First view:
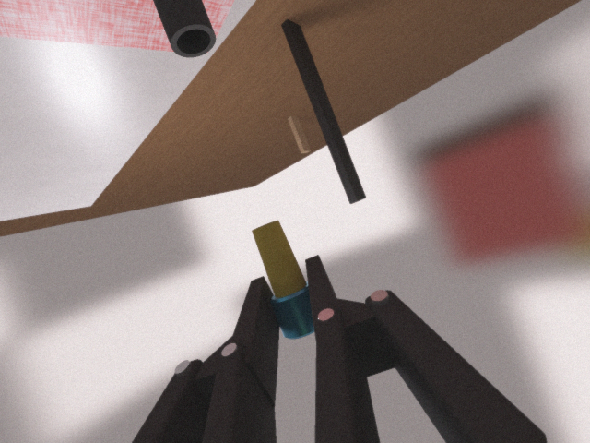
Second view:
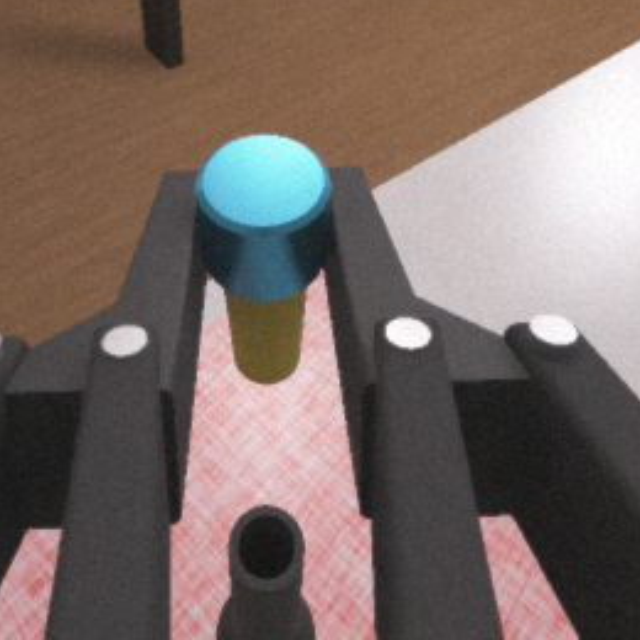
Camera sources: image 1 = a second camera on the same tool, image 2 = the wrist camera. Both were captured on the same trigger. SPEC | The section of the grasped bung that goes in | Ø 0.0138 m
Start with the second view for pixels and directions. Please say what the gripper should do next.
It's lined up and straight, so guide it straight in.
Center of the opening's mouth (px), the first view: (194, 42)
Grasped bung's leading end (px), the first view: (265, 225)
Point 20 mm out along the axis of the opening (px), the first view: (211, 87)
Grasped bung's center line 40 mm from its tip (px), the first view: (301, 315)
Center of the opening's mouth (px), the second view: (266, 546)
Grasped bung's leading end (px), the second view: (267, 352)
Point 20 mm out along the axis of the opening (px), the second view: (266, 508)
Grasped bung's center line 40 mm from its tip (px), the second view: (263, 203)
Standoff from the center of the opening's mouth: 81 mm
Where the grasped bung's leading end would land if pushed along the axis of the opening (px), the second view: (265, 546)
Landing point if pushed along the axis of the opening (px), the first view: (194, 42)
